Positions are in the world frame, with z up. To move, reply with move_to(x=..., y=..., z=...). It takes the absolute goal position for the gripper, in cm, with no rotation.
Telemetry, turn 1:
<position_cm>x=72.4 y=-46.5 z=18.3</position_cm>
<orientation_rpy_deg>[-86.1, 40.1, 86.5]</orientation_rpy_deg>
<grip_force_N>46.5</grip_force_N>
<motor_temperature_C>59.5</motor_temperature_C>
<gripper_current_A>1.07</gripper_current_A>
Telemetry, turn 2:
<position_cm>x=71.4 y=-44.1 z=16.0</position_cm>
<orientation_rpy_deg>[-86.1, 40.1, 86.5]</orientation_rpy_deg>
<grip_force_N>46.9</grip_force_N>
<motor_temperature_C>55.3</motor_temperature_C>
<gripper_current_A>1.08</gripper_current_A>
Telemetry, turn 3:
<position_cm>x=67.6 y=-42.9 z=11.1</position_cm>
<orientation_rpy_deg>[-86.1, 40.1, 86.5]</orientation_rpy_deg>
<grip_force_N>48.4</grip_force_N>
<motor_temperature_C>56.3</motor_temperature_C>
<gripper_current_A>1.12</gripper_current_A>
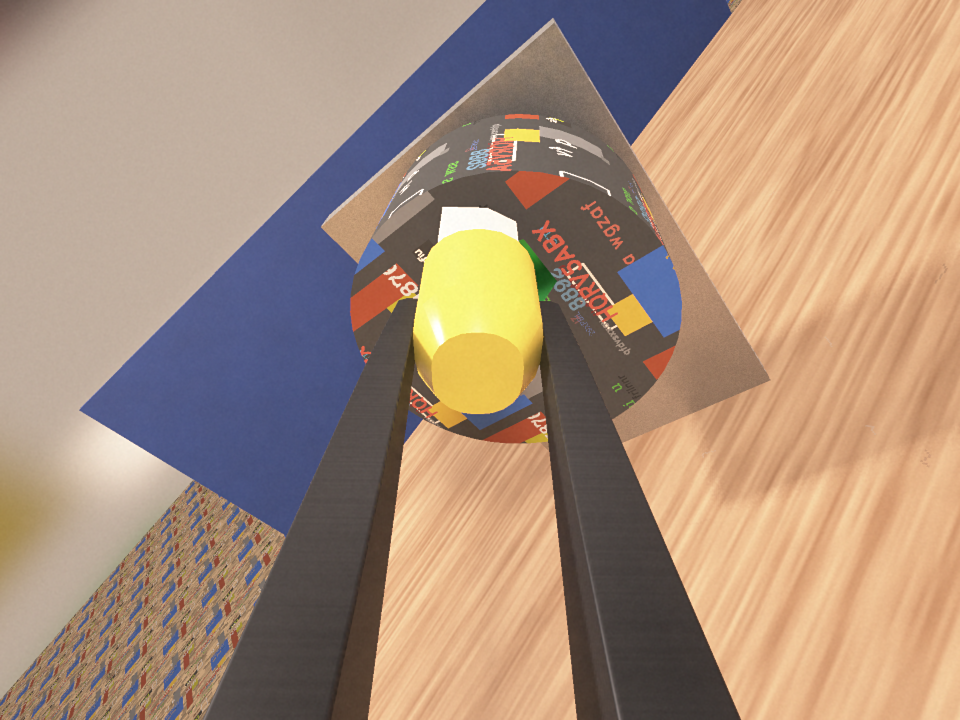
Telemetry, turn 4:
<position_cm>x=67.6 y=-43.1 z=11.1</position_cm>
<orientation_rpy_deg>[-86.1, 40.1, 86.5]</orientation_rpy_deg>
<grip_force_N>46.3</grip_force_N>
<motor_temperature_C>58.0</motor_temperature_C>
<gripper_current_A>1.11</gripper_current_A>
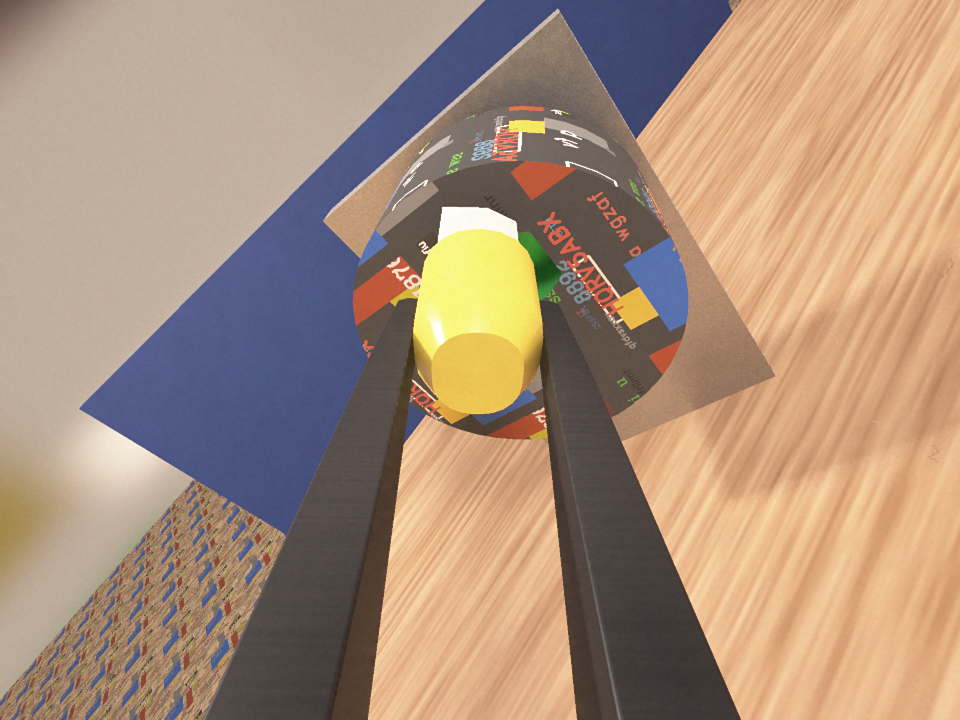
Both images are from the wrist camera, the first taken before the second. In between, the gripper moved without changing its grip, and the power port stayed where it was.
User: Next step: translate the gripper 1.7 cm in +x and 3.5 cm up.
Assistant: move_to(x=69.3, y=-43.1, z=14.6)
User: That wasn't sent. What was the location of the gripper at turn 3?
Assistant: x=67.6 y=-42.9 z=11.1
